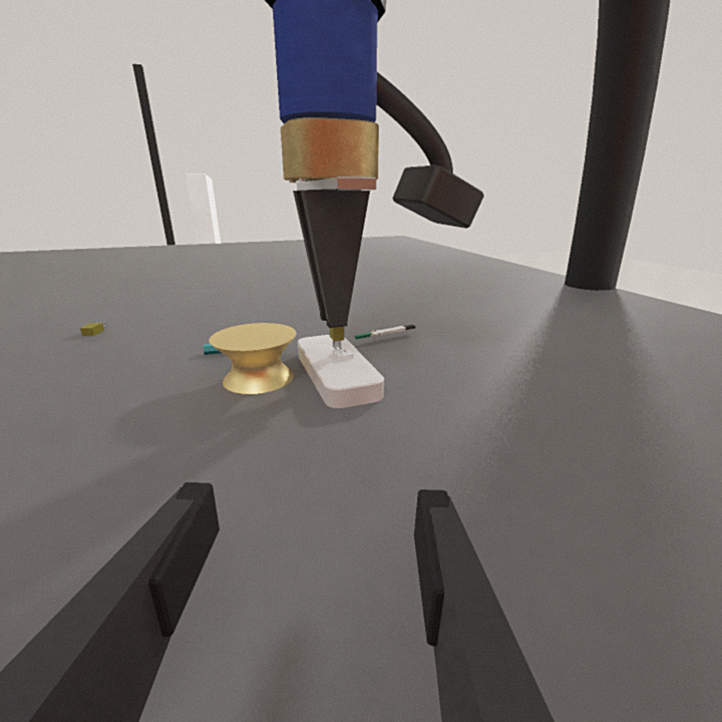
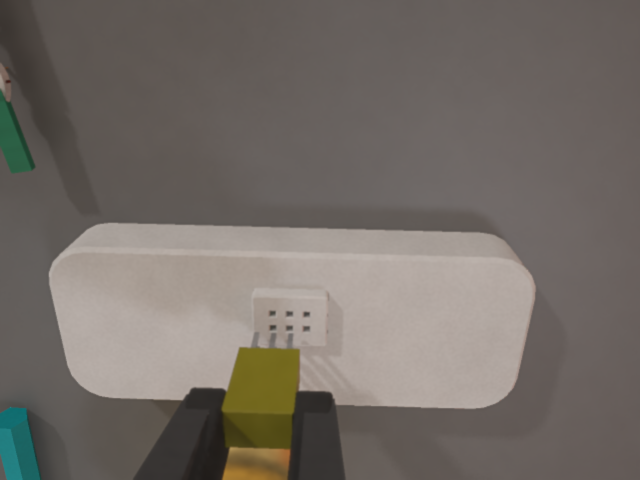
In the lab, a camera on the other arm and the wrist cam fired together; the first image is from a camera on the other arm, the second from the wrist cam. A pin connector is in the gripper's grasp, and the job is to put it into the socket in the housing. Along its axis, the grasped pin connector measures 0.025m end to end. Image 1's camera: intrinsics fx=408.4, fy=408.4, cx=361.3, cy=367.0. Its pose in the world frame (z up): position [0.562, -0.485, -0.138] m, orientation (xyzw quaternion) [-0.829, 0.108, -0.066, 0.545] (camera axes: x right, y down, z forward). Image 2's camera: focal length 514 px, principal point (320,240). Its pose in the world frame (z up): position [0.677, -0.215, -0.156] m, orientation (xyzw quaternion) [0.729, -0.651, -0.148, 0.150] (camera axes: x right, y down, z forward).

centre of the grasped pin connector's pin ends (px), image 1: (337,348)
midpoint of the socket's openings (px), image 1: (343,351)
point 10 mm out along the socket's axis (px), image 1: (342,338)
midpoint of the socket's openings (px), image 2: (289,321)
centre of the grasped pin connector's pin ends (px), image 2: (274,341)
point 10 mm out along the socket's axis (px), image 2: (285,351)
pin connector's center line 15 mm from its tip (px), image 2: (265,390)
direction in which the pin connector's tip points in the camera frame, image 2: [0.02, -0.40, 0.92]
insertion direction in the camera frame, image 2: [0.02, -0.41, 0.91]
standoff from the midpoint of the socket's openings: 2.1 mm
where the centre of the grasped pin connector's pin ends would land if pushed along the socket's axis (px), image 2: (275,335)
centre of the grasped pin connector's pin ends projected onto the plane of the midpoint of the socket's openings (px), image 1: (337,351)
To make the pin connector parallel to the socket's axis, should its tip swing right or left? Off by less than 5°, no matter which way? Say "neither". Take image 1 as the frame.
neither
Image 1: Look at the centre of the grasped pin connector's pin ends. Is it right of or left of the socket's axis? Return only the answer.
left
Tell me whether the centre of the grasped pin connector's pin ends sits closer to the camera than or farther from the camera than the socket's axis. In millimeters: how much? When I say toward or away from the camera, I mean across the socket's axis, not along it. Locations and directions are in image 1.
1.9 mm farther
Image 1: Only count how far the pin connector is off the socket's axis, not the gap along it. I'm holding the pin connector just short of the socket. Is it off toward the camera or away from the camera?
It's off away from the camera.
